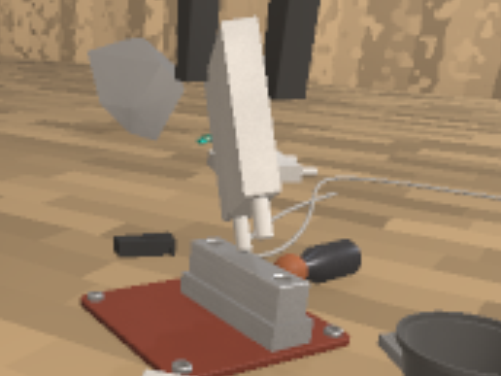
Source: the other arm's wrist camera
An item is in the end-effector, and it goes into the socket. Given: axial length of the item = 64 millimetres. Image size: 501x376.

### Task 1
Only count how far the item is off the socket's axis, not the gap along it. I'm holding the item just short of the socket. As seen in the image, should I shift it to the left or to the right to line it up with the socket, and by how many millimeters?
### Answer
To the left, 2 mm
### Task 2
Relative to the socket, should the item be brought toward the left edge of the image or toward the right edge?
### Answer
It should be brought toward the left edge.
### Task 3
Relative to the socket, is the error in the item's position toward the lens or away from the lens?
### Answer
Toward the lens
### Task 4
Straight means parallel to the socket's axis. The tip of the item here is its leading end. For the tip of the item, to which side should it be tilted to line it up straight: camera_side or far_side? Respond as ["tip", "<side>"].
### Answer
["tip", "far_side"]
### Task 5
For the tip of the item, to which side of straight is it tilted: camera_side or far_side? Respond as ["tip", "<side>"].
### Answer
["tip", "camera_side"]
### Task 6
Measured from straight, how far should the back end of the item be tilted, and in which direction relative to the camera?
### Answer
23°, toward the camera
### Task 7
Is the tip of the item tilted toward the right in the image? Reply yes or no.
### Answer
yes
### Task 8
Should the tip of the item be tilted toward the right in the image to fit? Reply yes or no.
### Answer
no
